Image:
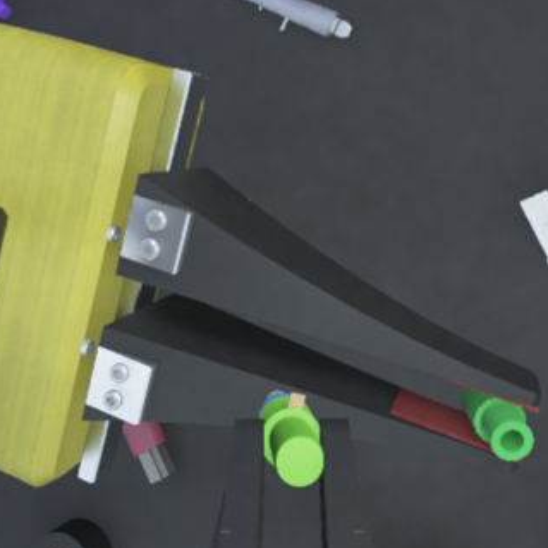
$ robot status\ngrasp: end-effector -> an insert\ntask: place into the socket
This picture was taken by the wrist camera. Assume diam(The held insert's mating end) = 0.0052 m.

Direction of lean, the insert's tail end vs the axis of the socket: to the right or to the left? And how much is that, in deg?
right, 10°
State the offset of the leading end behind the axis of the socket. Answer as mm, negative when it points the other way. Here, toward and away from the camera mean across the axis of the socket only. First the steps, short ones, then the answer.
Leading end at [277, 403], socket at [512, 441]
Gap along the axis ≈ 16.3 mm
Pushed straight in, it lands at [278, 371]
Its miss has a component of 134.8 px toward the viewer
Scale that way ≈ 3.91 px/mm
Offset = 134.8 / 3.91 = 34.5 mm
Answer: -34.5
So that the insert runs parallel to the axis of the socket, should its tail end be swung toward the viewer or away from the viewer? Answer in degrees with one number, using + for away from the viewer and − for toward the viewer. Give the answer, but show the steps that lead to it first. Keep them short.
Leading end at [277, 403]
30 mm back along its center line: [291, 438]
If it were straight, that would be at [273, 483]
The difference has a component of 34.1 px toward the viewer
At about 5.45 px/mm, that's 34.1 / 5.45 = 6.3 mm
Its tail end leans asin(6.3 / 30) = 12° that way, so its leading end points away from the viewer
Answer: 12
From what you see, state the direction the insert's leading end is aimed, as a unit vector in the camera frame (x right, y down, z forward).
[-0.10, 0.11, 0.99]
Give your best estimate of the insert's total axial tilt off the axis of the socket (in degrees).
16°
